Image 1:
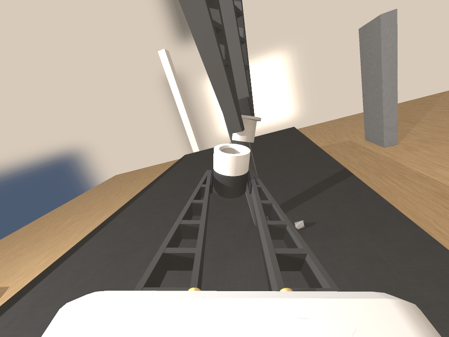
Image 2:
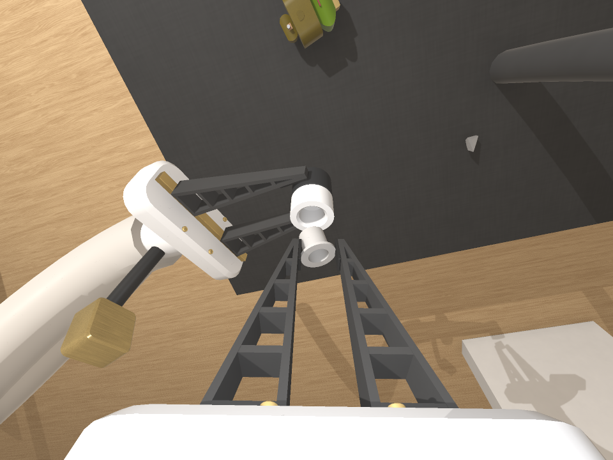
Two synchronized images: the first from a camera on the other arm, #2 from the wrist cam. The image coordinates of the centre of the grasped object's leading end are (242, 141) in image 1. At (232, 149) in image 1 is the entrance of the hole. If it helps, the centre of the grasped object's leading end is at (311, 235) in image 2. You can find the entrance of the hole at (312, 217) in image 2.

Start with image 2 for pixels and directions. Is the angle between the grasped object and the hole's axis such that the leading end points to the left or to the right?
left

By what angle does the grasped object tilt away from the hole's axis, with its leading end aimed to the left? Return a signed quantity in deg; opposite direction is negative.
15

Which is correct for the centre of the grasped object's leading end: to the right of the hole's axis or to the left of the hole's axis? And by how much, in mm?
0.5 mm left

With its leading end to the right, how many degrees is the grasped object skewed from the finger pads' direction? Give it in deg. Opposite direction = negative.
-15

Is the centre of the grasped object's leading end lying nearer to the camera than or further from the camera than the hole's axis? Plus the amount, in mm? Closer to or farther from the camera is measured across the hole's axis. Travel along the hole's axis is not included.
9.3 mm further

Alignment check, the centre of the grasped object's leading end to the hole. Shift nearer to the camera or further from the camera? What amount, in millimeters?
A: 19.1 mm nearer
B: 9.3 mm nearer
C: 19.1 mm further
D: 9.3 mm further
B
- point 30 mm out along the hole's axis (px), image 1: (234, 114)
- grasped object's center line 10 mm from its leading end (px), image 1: (244, 128)
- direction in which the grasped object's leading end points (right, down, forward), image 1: [-0.12, 0.97, 0.19]
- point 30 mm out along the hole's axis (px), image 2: (312, 250)
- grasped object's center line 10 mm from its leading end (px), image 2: (314, 245)
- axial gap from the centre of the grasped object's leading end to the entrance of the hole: 9.1 mm
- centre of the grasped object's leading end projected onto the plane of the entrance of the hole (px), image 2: (311, 226)
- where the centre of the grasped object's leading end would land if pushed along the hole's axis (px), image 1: (241, 151)
